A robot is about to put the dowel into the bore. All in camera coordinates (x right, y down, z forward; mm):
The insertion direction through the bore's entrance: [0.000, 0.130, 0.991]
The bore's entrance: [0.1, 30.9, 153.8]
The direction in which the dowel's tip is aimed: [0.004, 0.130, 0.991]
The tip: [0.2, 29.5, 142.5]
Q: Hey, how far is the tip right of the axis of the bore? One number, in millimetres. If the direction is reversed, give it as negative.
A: 0.0
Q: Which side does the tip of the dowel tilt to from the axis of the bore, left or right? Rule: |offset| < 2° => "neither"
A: neither
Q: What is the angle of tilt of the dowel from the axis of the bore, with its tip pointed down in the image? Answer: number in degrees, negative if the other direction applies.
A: 0
